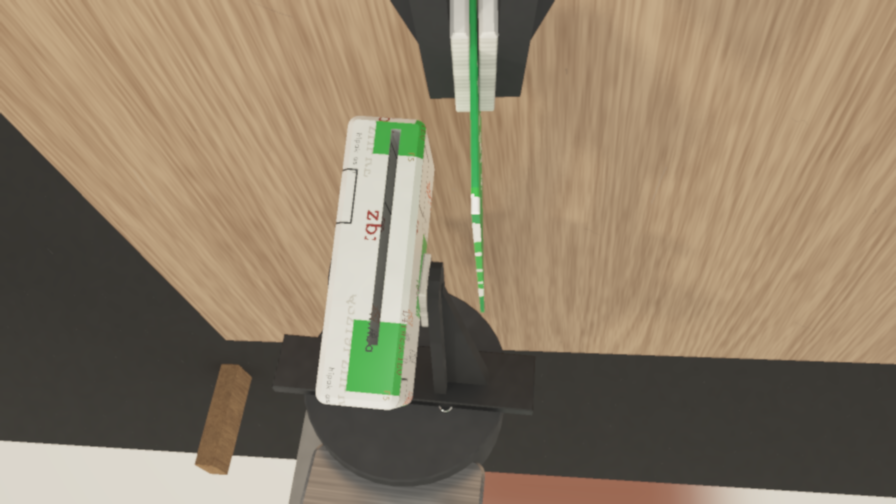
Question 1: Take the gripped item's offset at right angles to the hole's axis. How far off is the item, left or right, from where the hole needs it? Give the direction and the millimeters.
24.1 mm right

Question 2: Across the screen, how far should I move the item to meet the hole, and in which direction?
24.1 mm to the left

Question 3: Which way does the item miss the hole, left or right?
right

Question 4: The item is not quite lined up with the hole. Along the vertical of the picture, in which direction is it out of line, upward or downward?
Upward

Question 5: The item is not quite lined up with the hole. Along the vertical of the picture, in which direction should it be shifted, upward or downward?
Downward

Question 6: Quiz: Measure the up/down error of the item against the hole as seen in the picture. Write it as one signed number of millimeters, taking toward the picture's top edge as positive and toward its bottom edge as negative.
+6.3 mm

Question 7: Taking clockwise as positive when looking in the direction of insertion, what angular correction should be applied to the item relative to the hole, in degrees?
5°

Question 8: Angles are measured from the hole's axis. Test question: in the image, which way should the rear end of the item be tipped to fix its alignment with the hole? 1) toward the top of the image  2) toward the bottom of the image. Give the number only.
2

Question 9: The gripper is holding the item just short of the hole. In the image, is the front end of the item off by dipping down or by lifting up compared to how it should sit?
down

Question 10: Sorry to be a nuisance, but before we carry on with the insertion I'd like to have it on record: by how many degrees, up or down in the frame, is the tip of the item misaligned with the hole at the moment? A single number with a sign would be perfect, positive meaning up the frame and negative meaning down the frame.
-2°
